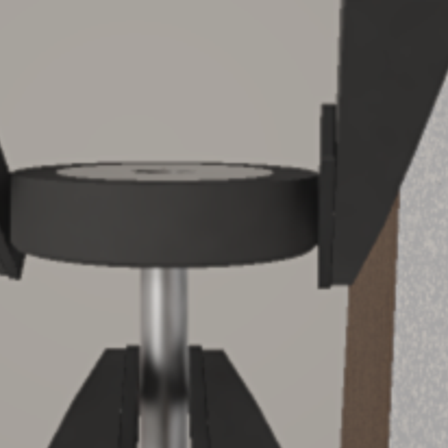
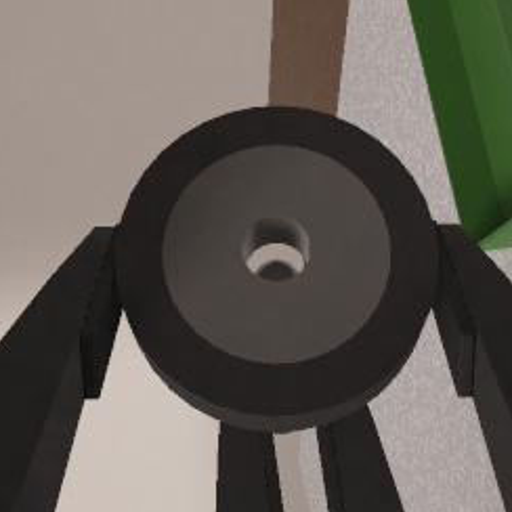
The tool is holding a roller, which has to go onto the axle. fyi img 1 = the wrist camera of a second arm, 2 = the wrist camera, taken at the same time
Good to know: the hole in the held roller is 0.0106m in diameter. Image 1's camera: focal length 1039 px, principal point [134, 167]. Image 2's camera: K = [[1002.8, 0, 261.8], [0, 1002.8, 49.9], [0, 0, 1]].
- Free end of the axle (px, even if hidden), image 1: [163, 258]
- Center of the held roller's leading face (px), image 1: [164, 244]
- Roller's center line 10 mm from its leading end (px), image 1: [164, 183]
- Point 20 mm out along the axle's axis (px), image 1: [163, 137]
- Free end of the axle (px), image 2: [276, 280]
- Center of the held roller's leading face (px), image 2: [276, 273]
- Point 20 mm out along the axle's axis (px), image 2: [275, 235]
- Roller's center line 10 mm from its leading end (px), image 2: [276, 252]
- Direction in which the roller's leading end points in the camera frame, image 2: [0.02, 0.52, 0.85]
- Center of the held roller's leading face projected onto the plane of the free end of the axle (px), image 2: [276, 278]
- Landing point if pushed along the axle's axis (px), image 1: [164, 258]
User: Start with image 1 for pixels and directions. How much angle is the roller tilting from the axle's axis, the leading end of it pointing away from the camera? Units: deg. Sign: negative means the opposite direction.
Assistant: 0
